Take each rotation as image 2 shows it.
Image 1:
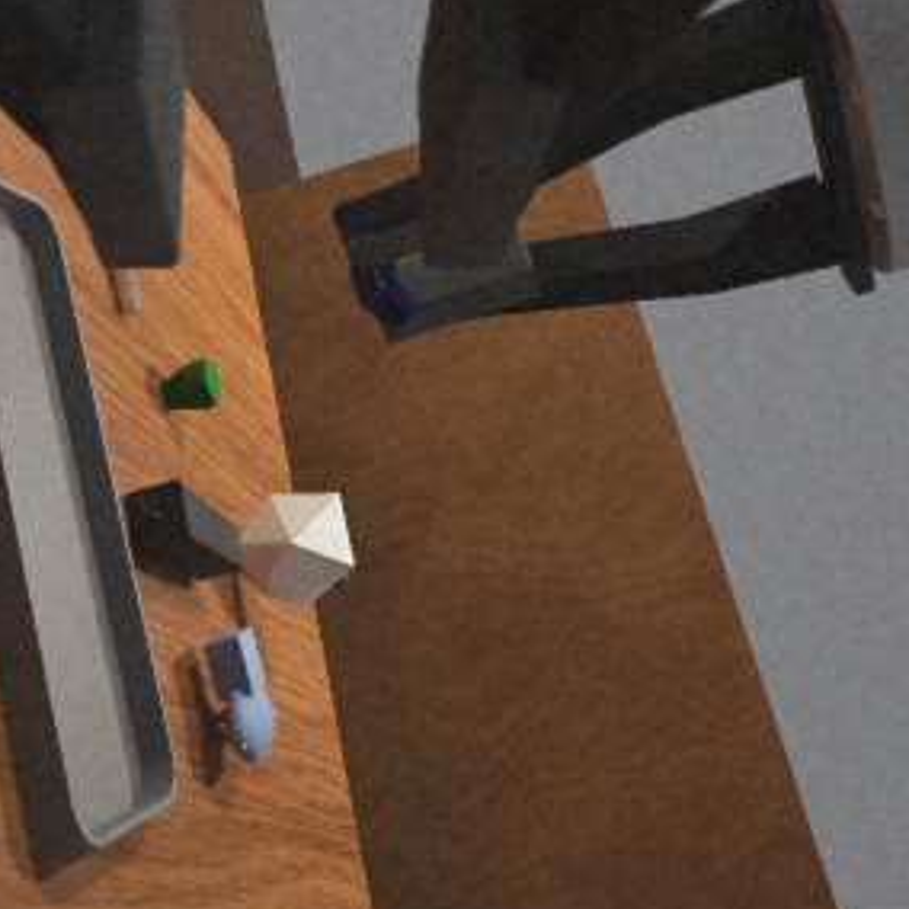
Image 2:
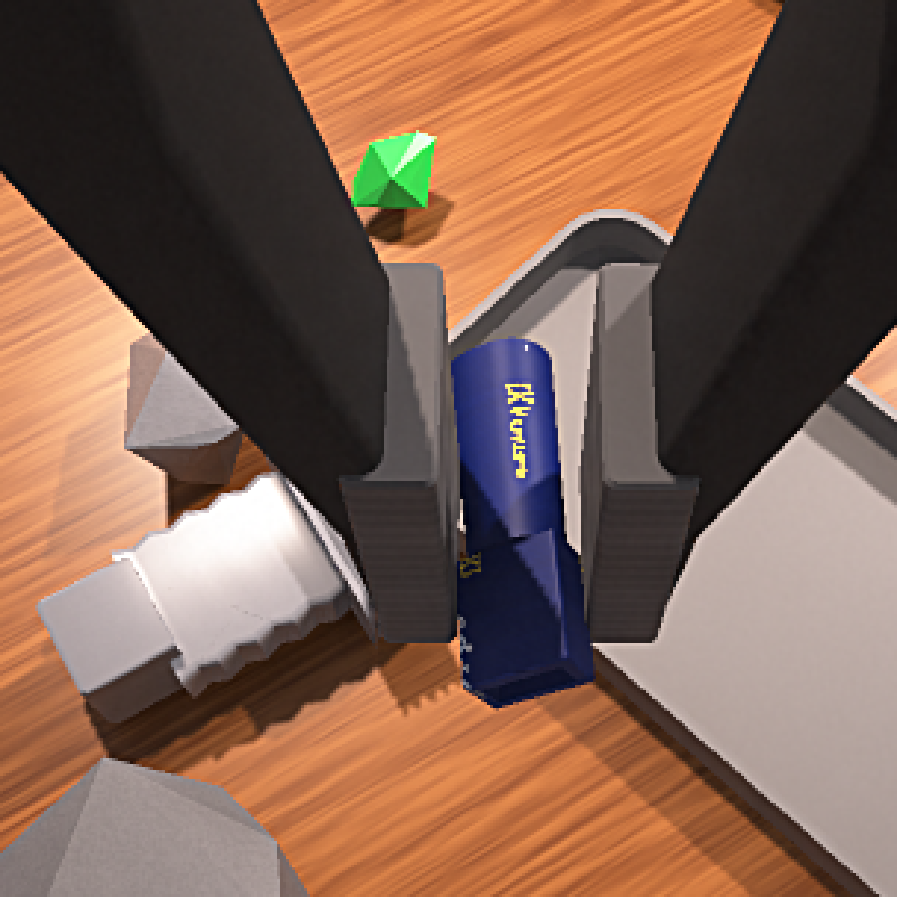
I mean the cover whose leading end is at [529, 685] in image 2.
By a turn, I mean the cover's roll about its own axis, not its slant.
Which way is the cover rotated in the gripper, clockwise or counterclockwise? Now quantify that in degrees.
Counterclockwise, 28 degrees
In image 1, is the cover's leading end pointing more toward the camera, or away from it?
Toward
